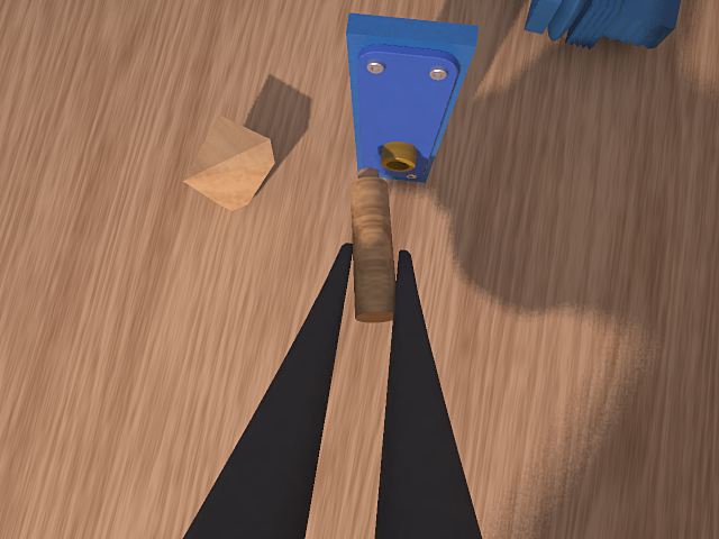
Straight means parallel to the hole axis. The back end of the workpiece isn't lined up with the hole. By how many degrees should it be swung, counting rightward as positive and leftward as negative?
-10°
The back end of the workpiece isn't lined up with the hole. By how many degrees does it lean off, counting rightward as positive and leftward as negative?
+10°
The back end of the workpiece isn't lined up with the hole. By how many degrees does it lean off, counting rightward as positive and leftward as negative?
+10°
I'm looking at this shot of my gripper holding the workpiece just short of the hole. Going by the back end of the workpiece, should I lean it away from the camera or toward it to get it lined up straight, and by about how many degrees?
Away from the camera, 13°
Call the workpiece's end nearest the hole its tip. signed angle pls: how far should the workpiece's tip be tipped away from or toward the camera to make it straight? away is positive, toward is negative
-13°
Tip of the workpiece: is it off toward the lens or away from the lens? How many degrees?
Away from the lens, 13°
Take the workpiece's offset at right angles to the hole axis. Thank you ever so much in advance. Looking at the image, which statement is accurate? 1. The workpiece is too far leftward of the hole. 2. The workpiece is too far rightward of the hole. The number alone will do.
1
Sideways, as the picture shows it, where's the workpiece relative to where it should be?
Too far left
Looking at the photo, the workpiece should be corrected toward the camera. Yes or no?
No
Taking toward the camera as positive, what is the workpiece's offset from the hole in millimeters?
7.7 mm
